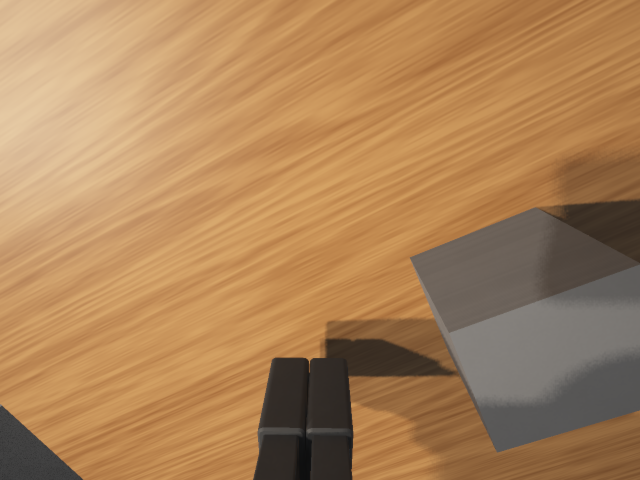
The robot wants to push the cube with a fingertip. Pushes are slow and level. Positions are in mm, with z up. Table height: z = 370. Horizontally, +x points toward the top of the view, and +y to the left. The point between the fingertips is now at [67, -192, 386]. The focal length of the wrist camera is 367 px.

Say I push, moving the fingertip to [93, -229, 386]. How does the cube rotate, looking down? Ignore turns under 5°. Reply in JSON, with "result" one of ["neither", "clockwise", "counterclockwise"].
{"result": "clockwise"}

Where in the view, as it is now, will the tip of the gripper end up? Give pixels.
[453, 309]

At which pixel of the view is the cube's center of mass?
[517, 319]
